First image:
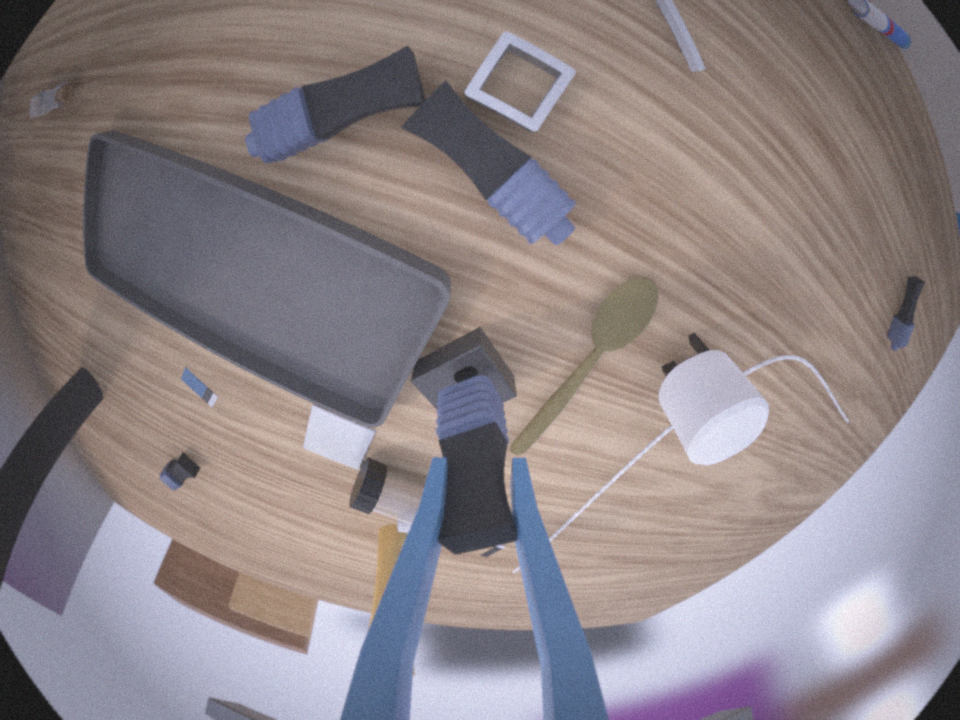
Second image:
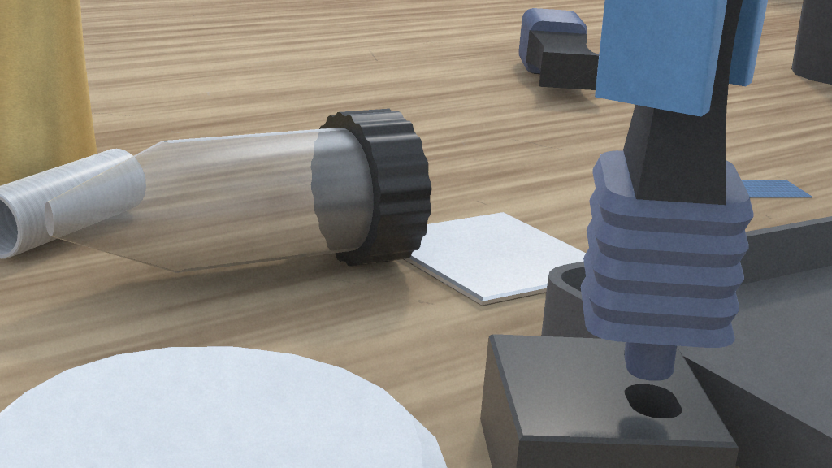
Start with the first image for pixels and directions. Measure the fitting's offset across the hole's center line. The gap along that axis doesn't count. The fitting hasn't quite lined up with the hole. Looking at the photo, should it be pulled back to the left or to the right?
It should be pulled back to the left.
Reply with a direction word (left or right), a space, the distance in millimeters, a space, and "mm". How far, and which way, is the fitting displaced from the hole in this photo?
right 2.1 mm
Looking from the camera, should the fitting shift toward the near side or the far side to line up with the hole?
Near side
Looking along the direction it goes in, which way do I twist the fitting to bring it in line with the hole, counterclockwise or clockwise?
Twist it 8° counterclockwise.
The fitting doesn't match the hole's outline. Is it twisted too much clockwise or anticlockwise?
clockwise
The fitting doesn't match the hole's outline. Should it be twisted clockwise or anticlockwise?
anticlockwise
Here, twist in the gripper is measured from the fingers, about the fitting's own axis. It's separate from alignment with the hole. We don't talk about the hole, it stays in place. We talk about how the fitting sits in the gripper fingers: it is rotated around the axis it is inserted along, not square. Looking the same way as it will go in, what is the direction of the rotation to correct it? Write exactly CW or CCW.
CW
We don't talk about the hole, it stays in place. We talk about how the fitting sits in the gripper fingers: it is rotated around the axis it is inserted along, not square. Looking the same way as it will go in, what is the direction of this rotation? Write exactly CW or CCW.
CCW
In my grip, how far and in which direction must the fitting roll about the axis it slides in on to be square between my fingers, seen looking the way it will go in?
23° clockwise
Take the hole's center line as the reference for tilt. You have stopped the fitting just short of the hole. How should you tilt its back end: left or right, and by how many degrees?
Left, 3°
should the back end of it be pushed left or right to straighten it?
left
